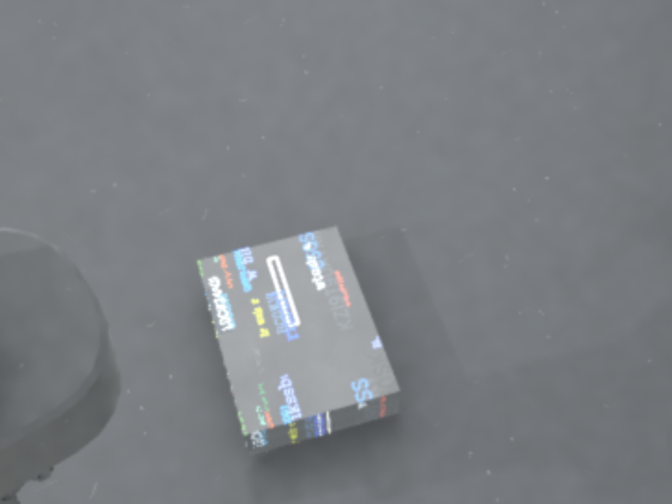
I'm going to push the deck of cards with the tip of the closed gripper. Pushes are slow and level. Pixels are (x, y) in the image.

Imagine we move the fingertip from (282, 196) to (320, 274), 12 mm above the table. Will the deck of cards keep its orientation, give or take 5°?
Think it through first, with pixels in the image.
In the image, it goes mostly down.
The center of mass is at (295, 334). Projected to the push's height, it's at (294, 330).
The push's line passes right of the center of mass.
Pushing down, right of the center of mass, turns it clockwise.
Answer: No
